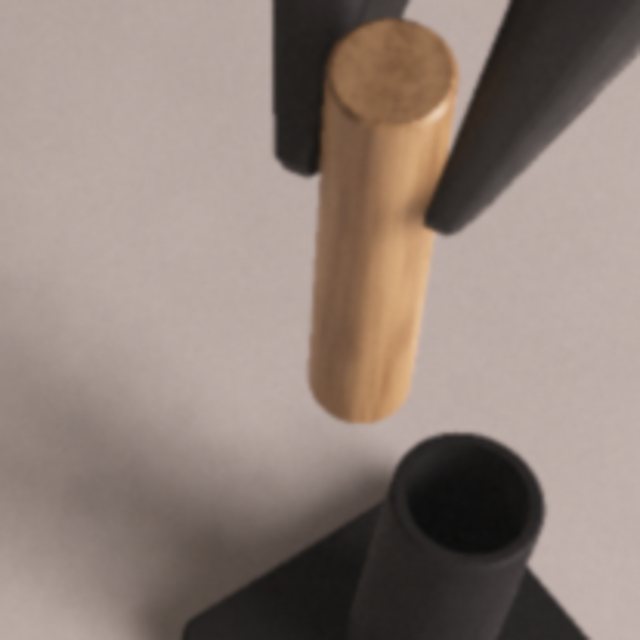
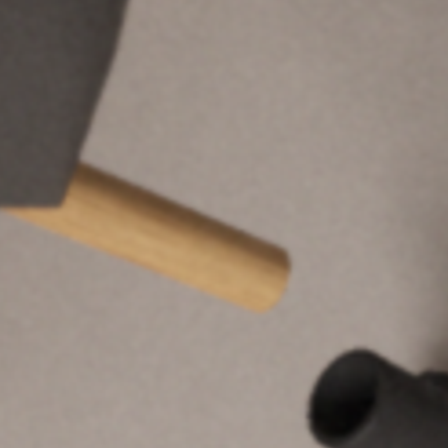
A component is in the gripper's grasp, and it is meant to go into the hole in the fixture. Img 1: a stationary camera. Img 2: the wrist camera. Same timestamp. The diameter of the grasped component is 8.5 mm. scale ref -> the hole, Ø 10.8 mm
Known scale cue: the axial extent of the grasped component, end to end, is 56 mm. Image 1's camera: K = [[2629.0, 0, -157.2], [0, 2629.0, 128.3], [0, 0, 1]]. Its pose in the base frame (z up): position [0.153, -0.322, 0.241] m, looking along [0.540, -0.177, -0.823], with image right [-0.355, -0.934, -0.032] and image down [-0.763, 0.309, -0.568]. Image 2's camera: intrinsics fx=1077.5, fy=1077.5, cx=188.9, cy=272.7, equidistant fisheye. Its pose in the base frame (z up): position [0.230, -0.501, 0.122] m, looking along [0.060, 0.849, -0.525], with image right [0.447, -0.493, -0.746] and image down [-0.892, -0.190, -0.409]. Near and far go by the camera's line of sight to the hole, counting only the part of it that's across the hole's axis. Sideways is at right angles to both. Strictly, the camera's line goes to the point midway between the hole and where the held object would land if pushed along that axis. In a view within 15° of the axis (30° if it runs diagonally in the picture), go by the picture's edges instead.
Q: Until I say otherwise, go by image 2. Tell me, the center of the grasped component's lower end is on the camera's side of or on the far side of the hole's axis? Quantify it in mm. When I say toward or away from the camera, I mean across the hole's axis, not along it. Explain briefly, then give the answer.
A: Image 2: tip at (272, 281), hole at (344, 397)
Image 1: tip at (358, 378), hole at (468, 498)
Let g be the gap along the axis, d the offset away from image 2's camera, and s the offset downward in image 2
s ≈ -8.2 mm
In image 2 it looks 14.2 mm out along the axis: 0.74 g + 0.67 d + 0.03 s = 14.2
In image 1 it looks 6.2 mm out along the axis: 0.48 g - 0.58 d - 0.66 s = 6.2
Solving: g = 11.9 mm, d = 8.5 mm
=> Far side, 8.5 mm

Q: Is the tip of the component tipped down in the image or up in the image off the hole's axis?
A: Up

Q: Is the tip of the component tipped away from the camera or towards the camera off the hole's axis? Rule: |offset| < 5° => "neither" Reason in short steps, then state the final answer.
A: If it were straight, the component would be seen about 54° from end-on
It's seen about 62° from end-on
Its tail end leans 62 - 54 = 8° away from the camera, so its tip points towards the camera
=> Towards

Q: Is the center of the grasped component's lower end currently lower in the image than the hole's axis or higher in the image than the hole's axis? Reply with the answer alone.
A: Higher
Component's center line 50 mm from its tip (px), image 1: (387, 114)
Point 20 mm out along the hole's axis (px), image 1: (508, 385)
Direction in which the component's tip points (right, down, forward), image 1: [0.14, 0.44, 0.89]
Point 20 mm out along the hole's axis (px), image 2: (225, 335)
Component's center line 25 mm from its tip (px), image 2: (91, 205)
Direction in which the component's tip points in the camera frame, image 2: [0.85, 0.34, 0.40]
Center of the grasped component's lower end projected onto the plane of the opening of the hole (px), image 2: (337, 318)
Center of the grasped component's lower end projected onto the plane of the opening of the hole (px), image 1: (341, 444)

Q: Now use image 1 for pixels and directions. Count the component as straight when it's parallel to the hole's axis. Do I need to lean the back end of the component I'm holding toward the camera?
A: No.
